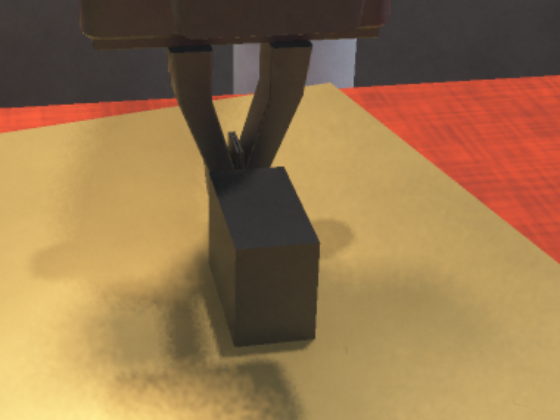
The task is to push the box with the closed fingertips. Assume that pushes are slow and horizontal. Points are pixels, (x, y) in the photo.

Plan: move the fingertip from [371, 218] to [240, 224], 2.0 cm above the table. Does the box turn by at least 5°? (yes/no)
yes
